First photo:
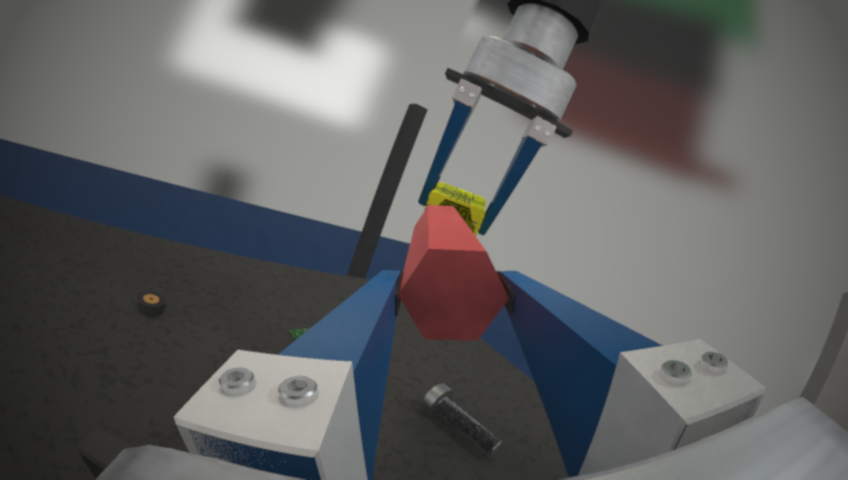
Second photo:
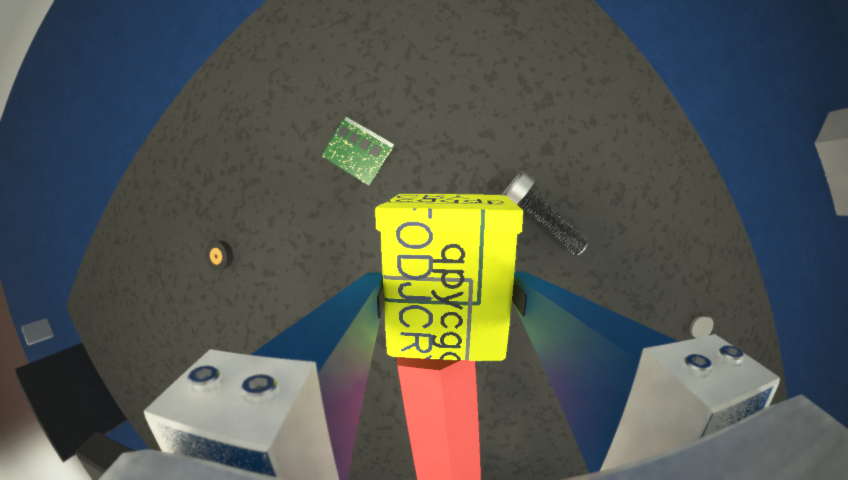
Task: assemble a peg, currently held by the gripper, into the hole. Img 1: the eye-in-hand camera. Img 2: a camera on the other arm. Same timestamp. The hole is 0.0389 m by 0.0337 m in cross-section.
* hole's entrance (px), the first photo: x=450, y=223
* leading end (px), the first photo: x=439, y=227
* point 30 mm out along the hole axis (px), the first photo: x=446, y=233
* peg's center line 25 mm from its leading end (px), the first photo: x=440, y=233
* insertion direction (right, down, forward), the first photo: [0.16, -0.27, 0.95]
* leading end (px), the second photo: x=433, y=350
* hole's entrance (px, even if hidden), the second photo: x=448, y=333
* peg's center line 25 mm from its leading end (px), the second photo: x=438, y=398
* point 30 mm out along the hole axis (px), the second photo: x=446, y=390
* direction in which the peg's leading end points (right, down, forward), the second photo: [-0.11, -0.99, -0.12]
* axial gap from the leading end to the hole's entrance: 10.5 mm
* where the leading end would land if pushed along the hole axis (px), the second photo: x=433, y=329
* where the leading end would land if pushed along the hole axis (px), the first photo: x=441, y=224
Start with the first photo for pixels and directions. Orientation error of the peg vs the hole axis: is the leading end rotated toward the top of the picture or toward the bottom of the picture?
down
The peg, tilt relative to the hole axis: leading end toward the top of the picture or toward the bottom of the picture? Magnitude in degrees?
down, 4°
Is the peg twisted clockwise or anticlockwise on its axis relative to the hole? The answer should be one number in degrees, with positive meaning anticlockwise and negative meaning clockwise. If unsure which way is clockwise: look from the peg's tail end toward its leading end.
17
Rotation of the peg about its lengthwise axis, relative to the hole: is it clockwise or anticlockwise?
anticlockwise
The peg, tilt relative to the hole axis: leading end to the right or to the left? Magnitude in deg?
left, 9°
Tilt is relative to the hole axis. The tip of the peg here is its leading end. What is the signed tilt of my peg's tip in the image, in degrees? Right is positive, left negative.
-9°
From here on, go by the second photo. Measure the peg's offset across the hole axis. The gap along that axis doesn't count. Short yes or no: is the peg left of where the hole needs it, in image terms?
Yes
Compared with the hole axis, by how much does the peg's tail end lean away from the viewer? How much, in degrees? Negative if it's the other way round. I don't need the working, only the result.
-7
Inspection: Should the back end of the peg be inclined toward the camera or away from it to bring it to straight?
The back end should be inclined 7° away from the camera.
